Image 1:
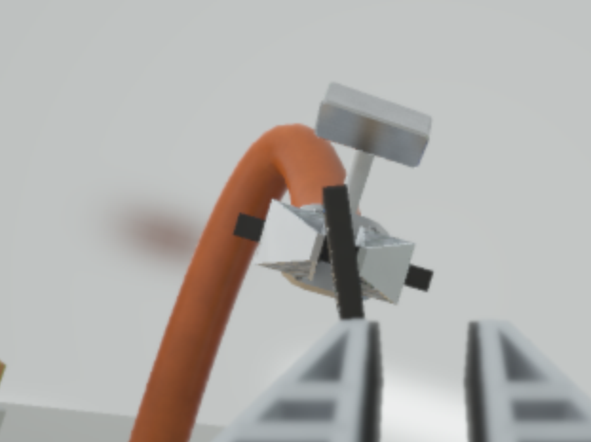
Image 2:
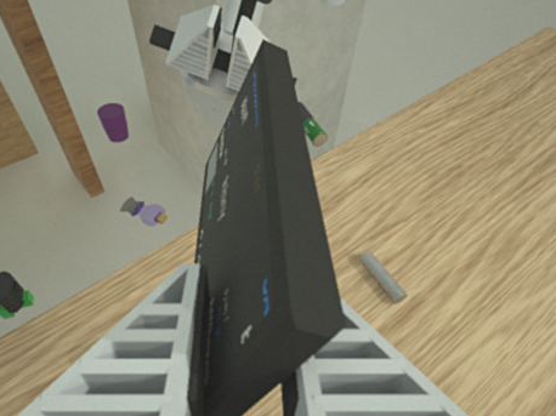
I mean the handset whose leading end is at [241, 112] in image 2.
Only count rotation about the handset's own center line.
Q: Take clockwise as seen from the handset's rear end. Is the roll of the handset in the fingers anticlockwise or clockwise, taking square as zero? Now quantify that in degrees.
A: clockwise, 24°

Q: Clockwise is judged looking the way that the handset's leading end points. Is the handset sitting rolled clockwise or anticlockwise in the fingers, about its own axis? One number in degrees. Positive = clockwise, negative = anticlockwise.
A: 24

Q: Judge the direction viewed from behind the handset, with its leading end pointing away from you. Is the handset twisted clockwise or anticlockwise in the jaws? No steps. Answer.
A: clockwise

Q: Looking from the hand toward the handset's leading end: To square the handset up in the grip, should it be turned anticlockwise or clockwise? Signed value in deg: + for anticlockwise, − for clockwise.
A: 24
